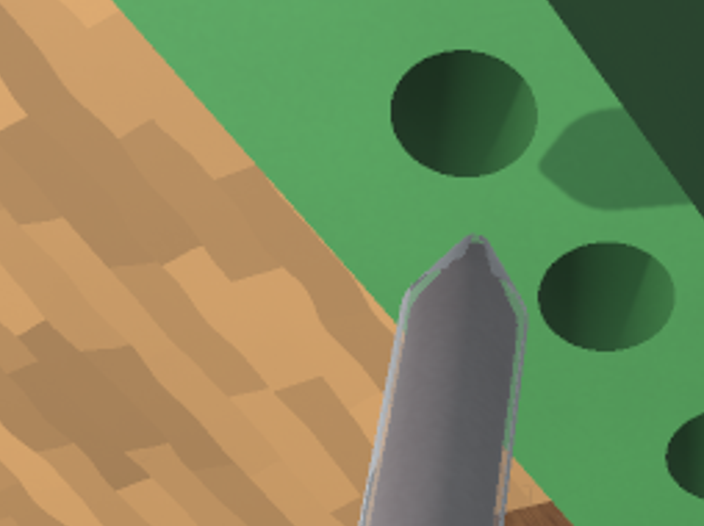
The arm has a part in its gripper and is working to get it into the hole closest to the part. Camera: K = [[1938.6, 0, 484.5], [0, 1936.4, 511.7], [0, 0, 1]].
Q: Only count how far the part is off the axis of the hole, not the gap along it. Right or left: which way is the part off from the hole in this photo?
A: It's off to the right.

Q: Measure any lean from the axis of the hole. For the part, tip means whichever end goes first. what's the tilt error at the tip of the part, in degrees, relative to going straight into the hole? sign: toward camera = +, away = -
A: +2.0°

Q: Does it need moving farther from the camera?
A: No.

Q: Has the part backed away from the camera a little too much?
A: Yes

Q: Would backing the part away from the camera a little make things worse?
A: Yes

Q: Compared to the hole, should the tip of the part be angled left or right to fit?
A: Left.

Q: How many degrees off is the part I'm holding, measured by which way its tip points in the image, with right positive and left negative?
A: 2.6°

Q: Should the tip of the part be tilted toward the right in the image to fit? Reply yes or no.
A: no
